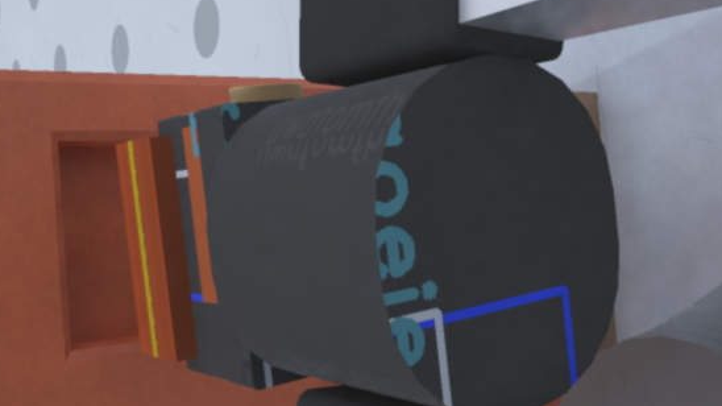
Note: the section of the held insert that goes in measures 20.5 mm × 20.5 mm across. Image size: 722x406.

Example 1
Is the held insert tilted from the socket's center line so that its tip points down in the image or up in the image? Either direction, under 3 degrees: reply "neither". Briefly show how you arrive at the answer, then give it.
Tip at (218, 234)
30 mm back along its center line: (383, 235)
If it were straight, that would be at (380, 223)
The difference has a component of 12.2 px down in the image
At about 12.66 px/mm, that's 12.2 / 12.66 = 1.0 mm
Its tail end leans asin(1.0 / 30) = 2° that way, so its tip points up in the image
Answer: neither
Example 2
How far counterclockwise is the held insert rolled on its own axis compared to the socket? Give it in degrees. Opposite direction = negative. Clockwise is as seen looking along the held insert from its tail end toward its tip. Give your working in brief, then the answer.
Across its tip, its midline runs from (207, 142) to (229, 325)
Matched to the socket, that would run from (213, 142) to (224, 326)
So it's rolled about 4° counterclockwise
Answer: +4
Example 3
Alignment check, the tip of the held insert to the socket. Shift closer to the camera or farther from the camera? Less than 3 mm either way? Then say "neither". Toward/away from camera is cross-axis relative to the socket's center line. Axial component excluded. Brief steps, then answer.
Tip at (218, 234), socket at (167, 237)
Gap along the axis ≈ 12.1 mm
Pushed straight in, it lands at (174, 237)
Its miss has a component of 7.1 px farther from the camera
Scale that way ≈ 8.2 px/mm
Offset = 7.1 / 8.2 = 0.9 mm
Answer: neither
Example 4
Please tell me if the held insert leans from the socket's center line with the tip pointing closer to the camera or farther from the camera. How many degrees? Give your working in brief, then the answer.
If it were straight, the held insert would be seen about 25° from end-on
It's seen about 25° from end-on
Its tail end leans 25 - 25 = 0°
Answer: 0 degrees
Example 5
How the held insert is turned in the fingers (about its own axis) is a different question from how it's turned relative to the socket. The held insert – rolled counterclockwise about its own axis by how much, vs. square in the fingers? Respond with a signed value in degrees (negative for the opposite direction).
+8
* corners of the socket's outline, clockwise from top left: (60, 140), (250, 138), (263, 325), (74, 351)
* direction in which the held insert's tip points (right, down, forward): [-0.57, 0.03, 0.82]
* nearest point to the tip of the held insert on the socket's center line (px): (211, 234)
